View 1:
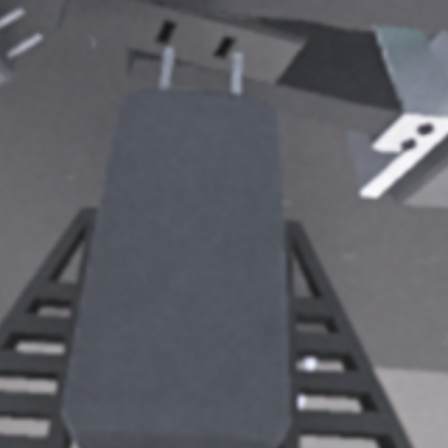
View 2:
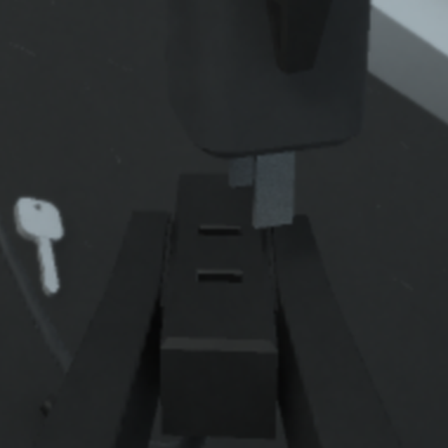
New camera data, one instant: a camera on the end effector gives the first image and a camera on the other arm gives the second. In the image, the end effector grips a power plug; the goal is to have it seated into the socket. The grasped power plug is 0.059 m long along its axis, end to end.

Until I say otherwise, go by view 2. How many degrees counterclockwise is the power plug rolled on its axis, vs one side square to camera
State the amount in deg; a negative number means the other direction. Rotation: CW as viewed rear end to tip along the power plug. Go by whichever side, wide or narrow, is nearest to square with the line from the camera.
20

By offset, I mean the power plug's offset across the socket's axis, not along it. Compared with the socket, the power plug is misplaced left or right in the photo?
Right

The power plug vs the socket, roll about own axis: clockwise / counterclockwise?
counterclockwise

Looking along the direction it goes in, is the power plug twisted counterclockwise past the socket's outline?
Yes.
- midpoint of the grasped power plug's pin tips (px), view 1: [202, 59]
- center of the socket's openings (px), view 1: [195, 40]
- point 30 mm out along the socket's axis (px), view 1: [183, 178]
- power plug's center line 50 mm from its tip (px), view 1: [180, 367]
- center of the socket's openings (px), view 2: [220, 252]
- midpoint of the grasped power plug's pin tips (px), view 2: [259, 204]
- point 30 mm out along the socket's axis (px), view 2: [221, 88]
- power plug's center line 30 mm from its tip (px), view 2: [262, 33]
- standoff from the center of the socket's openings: 9 mm
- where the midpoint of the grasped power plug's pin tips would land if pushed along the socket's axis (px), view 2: [258, 253]
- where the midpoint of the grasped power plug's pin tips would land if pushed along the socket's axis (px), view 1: [205, 21]
